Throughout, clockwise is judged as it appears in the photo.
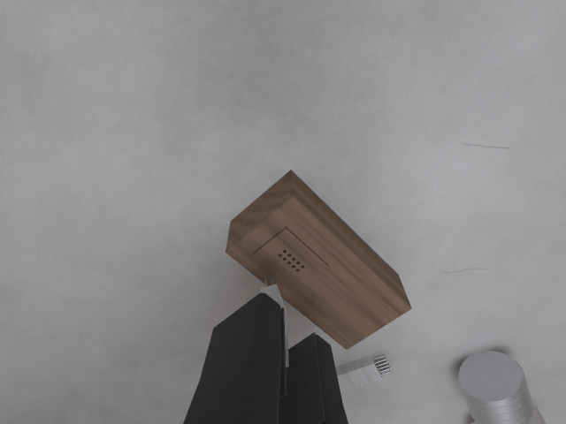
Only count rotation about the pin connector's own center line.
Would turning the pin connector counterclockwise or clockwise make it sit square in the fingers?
Counterclockwise
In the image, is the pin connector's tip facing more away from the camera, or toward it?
Away
